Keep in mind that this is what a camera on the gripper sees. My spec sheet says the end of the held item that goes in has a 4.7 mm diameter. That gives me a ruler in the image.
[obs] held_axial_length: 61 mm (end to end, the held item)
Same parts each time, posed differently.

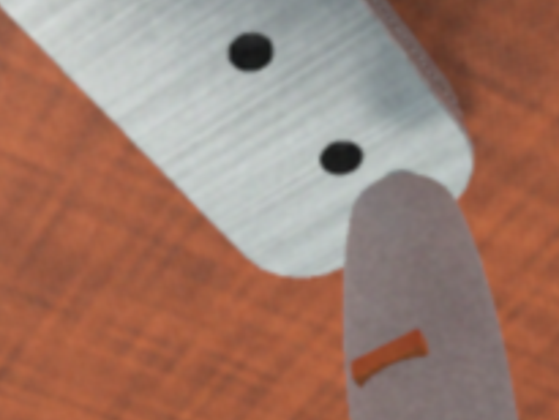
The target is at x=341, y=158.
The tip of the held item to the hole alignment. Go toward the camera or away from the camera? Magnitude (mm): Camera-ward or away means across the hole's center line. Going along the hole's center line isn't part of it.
3.1 mm away

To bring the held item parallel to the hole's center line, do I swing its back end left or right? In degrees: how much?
4° right

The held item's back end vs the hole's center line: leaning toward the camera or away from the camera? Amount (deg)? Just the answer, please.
5° toward

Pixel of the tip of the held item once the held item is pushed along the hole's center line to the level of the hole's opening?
x=384, y=124

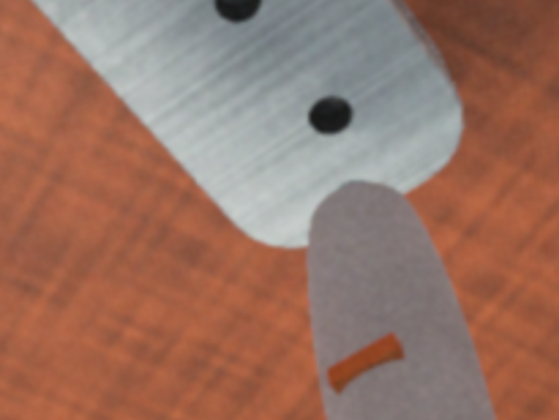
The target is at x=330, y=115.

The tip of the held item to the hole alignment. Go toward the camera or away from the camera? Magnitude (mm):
2.6 mm toward

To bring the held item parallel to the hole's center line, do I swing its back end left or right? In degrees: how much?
0°

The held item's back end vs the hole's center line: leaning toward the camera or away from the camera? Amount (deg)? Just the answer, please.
0°

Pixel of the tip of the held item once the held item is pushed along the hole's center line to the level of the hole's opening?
x=339, y=134

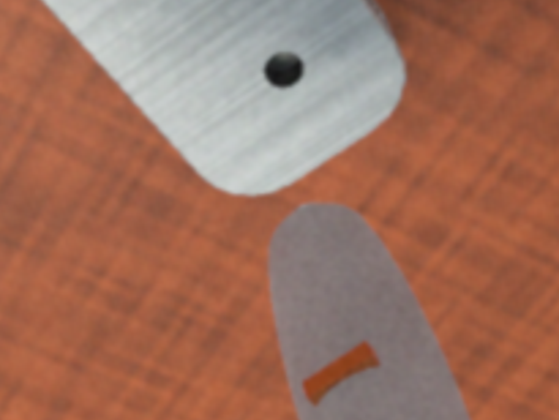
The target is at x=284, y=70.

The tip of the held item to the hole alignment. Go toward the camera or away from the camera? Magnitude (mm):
3.7 mm toward

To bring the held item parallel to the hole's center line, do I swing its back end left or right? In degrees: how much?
4° left

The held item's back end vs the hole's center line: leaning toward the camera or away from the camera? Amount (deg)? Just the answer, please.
1° toward

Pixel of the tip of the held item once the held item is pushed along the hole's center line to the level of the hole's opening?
x=281, y=98
